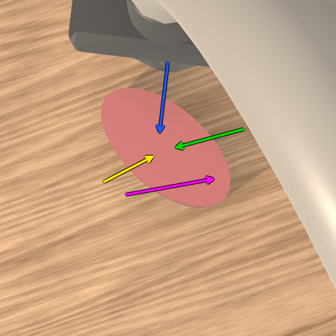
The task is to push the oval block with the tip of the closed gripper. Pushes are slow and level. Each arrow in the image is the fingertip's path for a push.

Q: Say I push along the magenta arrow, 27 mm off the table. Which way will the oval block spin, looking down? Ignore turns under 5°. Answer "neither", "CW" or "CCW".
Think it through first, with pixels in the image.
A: The push goes from [126, 194] to [212, 179].
In the image, it goes mostly right.
The center of mass is at [165, 149].
The push's line passes below the center of mass.
Pushing right, below the center of mass, turns it counterclockwise.
Answer: CCW
